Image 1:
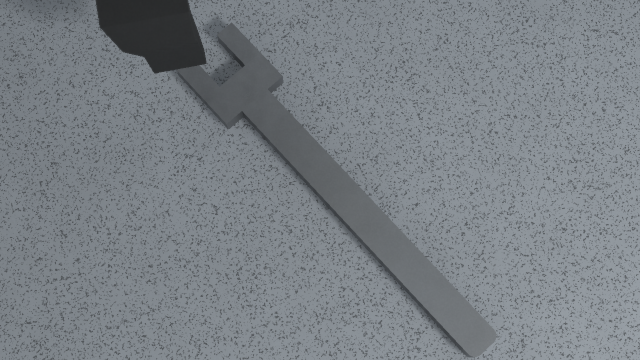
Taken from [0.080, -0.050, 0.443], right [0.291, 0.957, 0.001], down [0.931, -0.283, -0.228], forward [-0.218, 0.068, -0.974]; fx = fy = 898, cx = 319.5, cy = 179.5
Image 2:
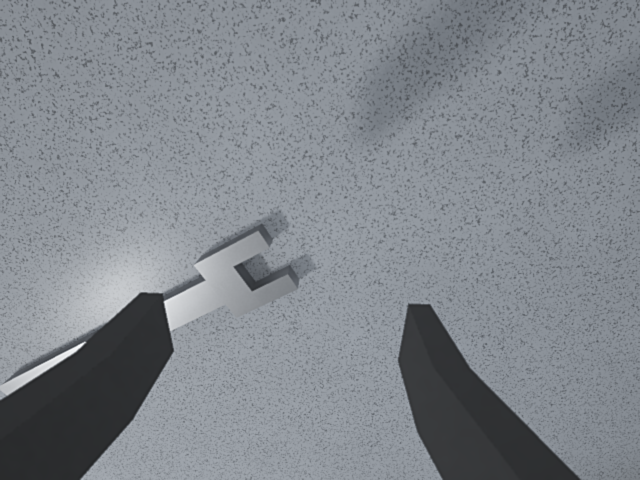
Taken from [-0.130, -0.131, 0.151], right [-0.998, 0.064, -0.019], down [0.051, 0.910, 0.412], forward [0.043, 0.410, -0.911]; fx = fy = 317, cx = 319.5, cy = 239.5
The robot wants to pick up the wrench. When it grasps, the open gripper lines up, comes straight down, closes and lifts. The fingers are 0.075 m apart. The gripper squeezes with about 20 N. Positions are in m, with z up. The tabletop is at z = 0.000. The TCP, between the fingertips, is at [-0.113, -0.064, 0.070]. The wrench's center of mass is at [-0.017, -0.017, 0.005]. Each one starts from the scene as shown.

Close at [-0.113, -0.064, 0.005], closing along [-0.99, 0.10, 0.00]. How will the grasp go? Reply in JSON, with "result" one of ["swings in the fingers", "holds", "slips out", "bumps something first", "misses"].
{"result": "bumps something first"}

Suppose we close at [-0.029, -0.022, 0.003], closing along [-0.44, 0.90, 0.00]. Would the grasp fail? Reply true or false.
false

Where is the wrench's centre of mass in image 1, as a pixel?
[326, 179]

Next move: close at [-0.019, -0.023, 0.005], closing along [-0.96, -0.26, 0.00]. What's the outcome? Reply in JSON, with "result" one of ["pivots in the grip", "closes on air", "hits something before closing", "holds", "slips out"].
{"result": "hits something before closing"}

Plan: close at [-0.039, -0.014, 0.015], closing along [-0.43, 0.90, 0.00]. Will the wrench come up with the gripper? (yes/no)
no

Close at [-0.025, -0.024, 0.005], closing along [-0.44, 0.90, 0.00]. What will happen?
It's held firmly, and lifts cleanly.

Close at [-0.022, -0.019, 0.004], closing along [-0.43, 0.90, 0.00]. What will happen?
It's held firmly, and lifts cleanly.

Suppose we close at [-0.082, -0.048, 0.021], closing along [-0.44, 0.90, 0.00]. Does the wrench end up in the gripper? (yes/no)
no

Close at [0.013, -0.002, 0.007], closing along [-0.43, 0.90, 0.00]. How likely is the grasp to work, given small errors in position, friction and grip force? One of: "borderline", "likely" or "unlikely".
likely
